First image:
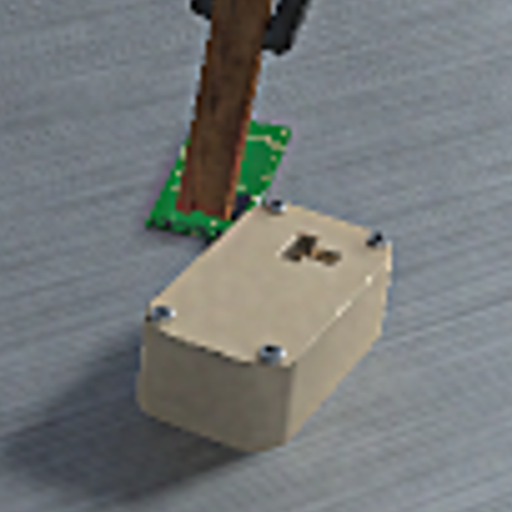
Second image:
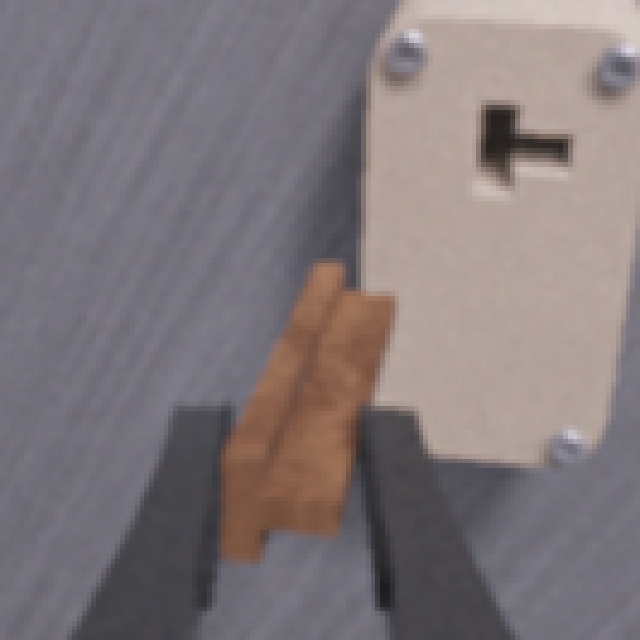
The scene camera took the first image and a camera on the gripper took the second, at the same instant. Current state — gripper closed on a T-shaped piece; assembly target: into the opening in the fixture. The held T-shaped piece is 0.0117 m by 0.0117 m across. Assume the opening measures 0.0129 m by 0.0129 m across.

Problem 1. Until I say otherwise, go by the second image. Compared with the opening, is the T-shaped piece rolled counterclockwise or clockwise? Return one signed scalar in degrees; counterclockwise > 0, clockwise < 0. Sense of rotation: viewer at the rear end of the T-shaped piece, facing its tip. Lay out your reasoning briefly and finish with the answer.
Across its tip, its midline runs from (316, 300) to (396, 307)
Matched to the opening, that would run from (316, 300) to (396, 307)
So it's rolled about 0°
=> 0
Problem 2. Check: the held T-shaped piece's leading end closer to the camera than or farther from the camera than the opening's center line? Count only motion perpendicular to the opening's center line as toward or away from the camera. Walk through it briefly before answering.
The second image: tip at (356, 304), opening at (522, 152)
The first image: tip at (206, 210), opening at (312, 251)
Let g be the gap along the axis, d the offset away from the second image's camera, and s the offset to the right in the second image
s ≈ -18.0 mm
In the second image it looks 23.8 mm out along the axis: 0.35 g + 0.93 d + 0.13 s = 23.8
In the first image it looks 6.6 mm out along the axis: 0.86 g - 0.45 d - 0.26 s = 6.6
Solving: g = 14.2 mm, d = 22.8 mm
=> Farther
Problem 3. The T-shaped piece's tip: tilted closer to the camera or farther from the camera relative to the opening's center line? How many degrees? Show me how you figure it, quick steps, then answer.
Tip at (356, 304)
50 mm back along its center line: (302, 452)
If it were straight, that would be at (288, 506)
The difference has a component of 52.8 px closer to the camera
At about 7.29 px/mm, that's 52.8 / 7.29 = 7.2 mm
Its rear end leans asin(7.2 / 50) = 8° that way, so its tip points farther from the camera
=> 8 degrees farther
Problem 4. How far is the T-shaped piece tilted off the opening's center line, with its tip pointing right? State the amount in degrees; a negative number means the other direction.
0
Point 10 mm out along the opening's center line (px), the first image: (316, 217)
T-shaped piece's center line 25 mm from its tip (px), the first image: (224, 117)
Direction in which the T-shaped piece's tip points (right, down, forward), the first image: [-0.17, 0.89, 0.43]
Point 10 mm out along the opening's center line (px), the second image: (519, 177)
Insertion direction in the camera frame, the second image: [0.19, -0.49, 0.85]
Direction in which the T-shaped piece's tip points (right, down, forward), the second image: [0.16, -0.37, 0.92]
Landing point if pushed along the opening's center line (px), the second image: (370, 262)
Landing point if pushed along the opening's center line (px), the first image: (201, 260)
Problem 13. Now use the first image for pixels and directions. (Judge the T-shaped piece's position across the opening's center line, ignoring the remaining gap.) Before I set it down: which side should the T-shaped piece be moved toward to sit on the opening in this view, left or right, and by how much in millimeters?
Right, 27.2 millimeters
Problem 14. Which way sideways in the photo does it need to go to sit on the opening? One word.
right
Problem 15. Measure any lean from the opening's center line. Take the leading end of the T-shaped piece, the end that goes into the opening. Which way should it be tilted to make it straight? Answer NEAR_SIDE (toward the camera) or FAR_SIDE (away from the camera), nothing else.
FAR_SIDE
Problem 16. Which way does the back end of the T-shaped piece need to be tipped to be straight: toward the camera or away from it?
The back end needs to be tipped toward the camera.
